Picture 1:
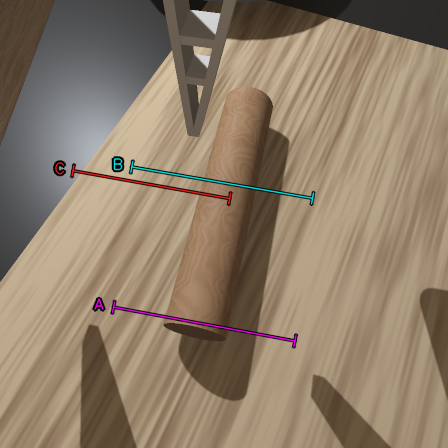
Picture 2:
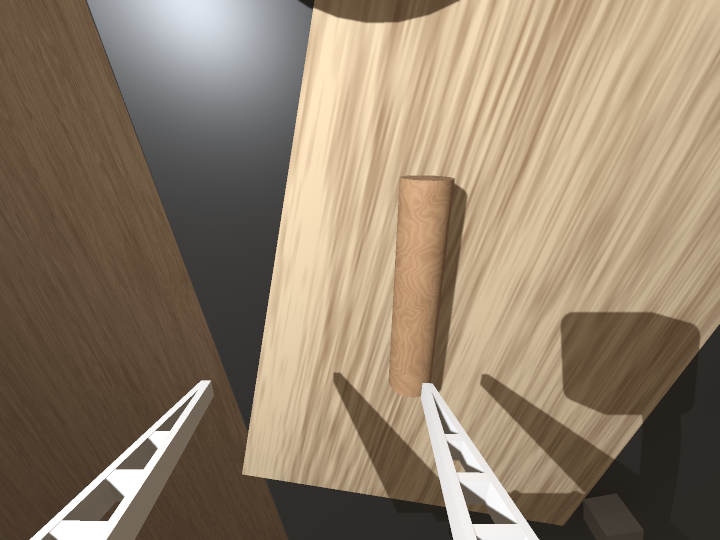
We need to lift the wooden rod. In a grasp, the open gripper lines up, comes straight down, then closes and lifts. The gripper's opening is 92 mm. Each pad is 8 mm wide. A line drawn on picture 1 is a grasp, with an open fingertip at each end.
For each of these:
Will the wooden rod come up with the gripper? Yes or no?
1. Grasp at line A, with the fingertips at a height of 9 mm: Yes
